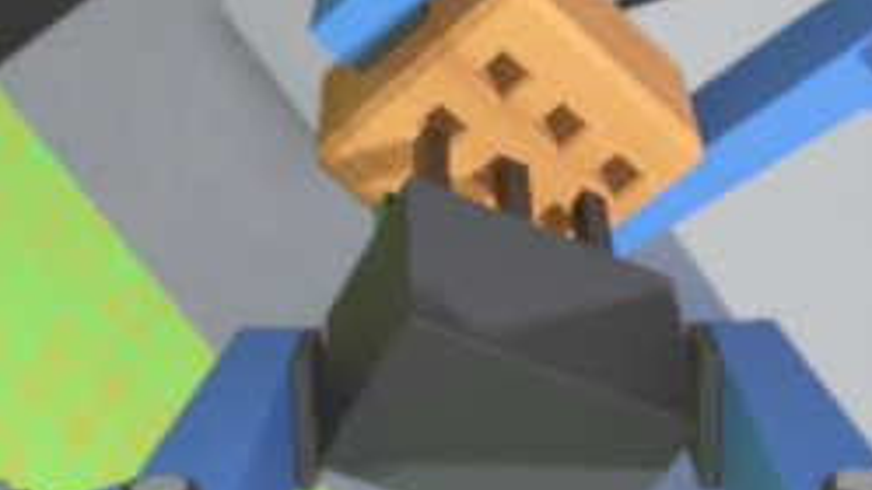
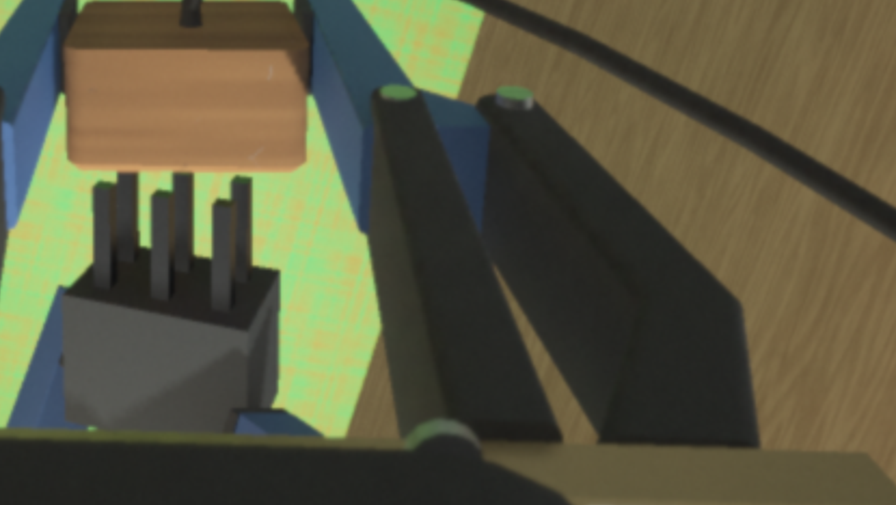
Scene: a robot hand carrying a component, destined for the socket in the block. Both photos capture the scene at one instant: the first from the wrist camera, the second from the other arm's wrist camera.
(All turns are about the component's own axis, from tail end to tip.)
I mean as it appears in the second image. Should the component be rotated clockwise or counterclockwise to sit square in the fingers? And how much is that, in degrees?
Clockwise, 29°
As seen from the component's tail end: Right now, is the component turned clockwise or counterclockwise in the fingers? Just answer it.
Clockwise
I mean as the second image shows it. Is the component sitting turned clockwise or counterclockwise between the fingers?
Counterclockwise
